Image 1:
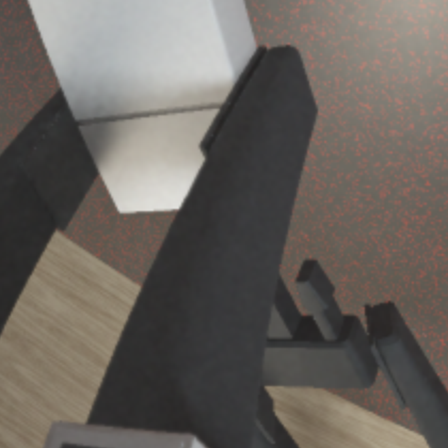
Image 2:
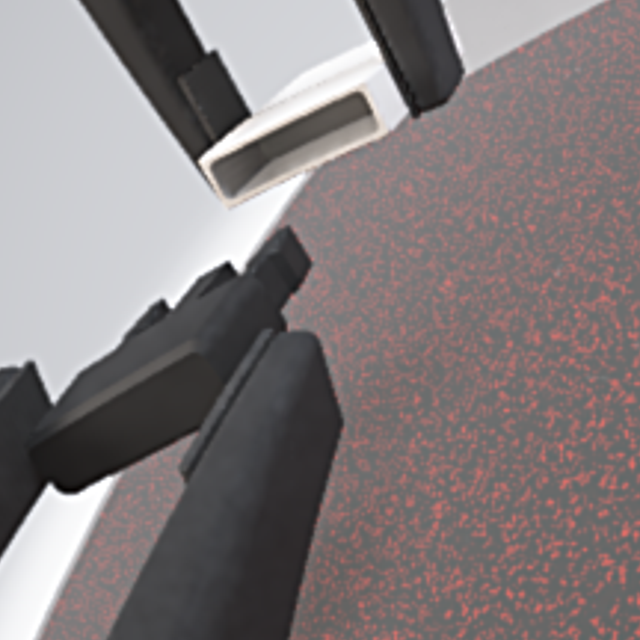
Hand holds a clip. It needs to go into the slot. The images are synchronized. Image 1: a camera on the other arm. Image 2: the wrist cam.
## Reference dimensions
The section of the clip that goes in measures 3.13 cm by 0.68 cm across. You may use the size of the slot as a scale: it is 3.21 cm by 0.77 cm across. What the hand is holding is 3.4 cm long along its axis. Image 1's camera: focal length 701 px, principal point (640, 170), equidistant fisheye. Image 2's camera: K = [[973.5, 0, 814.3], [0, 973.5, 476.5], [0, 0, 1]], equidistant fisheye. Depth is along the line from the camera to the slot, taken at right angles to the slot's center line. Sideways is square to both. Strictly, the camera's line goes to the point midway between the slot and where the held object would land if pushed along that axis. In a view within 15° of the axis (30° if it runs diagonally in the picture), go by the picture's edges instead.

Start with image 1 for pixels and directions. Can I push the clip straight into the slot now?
Not yet. Turn the clip 3 deg clockwise, as seen from its back end. Move the clip 2.7 mm to the left and 9.2 mm nearer to the camera. Then push it straight in.

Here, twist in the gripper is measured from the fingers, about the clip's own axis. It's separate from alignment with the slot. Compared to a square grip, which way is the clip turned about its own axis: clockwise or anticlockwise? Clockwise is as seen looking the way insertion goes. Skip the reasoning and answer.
Anticlockwise
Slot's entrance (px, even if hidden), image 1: (203, 191)
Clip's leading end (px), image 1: (255, 271)
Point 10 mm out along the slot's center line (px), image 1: (223, 234)
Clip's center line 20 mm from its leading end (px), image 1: (290, 334)
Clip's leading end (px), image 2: (227, 285)
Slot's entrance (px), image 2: (290, 147)
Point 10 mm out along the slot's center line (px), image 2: (265, 171)
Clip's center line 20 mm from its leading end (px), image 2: (170, 361)
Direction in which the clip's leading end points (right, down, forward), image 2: [-0.11, -0.62, 0.77]
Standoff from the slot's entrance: 28.1 mm
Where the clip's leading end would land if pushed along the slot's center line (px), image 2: (298, 201)
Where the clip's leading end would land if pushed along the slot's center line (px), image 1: (206, 162)
